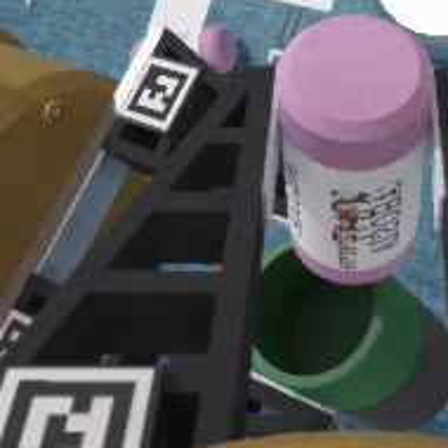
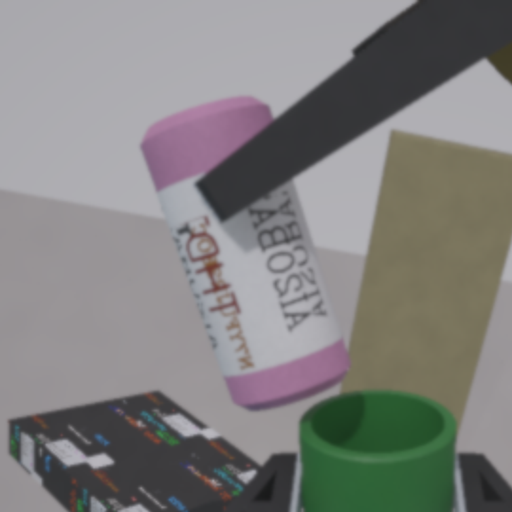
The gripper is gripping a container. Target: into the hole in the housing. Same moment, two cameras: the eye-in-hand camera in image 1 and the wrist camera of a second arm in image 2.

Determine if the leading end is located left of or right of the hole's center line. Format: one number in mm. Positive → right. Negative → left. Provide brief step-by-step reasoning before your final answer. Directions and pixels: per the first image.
Leading end at (353, 231), hole at (309, 307)
Gap along the axis ≈ 4.0 mm
Pushed straight in, it lands at (360, 237)
Its miss has a component of 49.8 px right
Scale that way ≈ 5.29 px/mm
Offset = 49.8 / 5.29 = 9.4 mm
Answer: 9.4
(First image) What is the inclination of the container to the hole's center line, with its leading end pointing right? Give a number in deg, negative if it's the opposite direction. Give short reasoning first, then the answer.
Leading end at (353, 231)
30 mm back along its center line: (354, 139)
If it were straight, that would be at (292, 173)
The difference has a component of 57.0 px right
At about 6.19 px/mm, that's 57.0 / 6.19 = 9.2 mm
Its rear end leans asin(9.2 / 30) = 18° that way, so its leading end points left
Answer: -18
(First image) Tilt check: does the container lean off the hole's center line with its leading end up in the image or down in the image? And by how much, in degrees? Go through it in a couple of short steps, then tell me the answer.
Leading end at (353, 231)
30 mm back along its center line: (354, 139)
If it were straight, that would be at (292, 173)
The difference has a component of 32.3 px up in the image
At about 6.06 px/mm, that's 32.3 / 6.06 = 5.3 mm
Its rear end leans asin(5.3 / 30) = 10° that way, so its leading end points down in the image
Answer: down, 10°
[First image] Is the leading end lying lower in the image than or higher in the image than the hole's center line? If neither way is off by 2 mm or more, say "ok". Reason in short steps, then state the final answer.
Leading end at (353, 231), hole at (309, 307)
Gap along the axis ≈ 4.0 mm
Pushed straight in, it lands at (360, 237)
Its miss has a component of 65.1 px up in the image
Scale that way ≈ 5.45 px/mm
Offset = 65.1 / 5.45 = 11.9 mm
Answer: higher
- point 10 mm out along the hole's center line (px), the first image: (289, 293)
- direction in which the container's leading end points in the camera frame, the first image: [-0.02, 0.59, 0.81]
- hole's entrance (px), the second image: (377, 421)
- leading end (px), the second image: (295, 392)
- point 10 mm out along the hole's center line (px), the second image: (377, 369)
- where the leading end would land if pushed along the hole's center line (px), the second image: (296, 412)
